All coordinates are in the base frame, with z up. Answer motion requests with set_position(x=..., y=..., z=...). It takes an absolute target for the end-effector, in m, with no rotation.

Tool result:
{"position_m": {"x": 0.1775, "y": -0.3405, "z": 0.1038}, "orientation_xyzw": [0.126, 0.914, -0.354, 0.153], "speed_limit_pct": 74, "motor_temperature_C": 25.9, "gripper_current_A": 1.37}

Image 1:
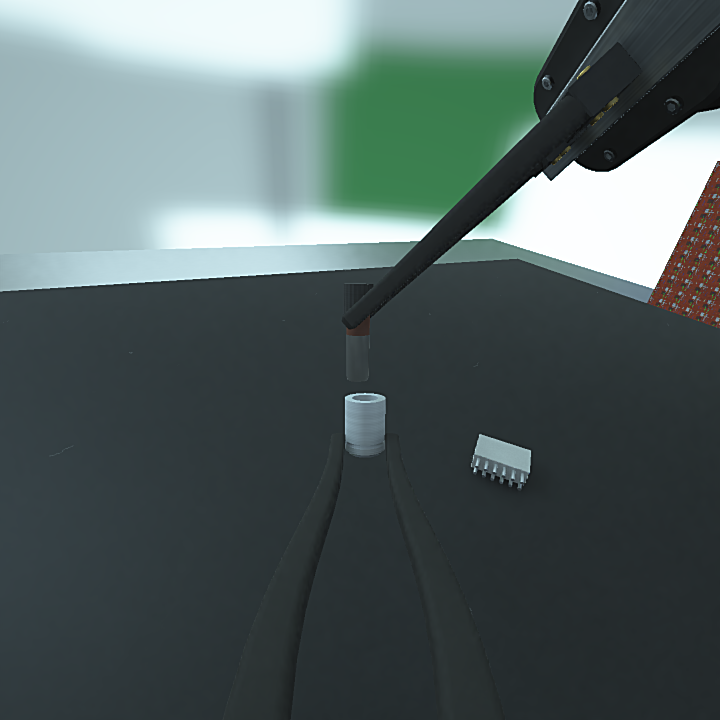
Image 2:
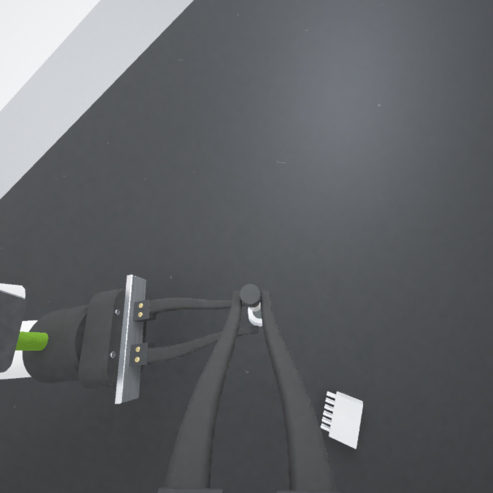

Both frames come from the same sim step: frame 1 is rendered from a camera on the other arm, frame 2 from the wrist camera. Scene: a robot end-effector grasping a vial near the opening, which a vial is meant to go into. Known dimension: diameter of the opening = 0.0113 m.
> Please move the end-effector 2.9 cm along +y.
set_position(x=0.1775, y=-0.3115, z=0.1038)
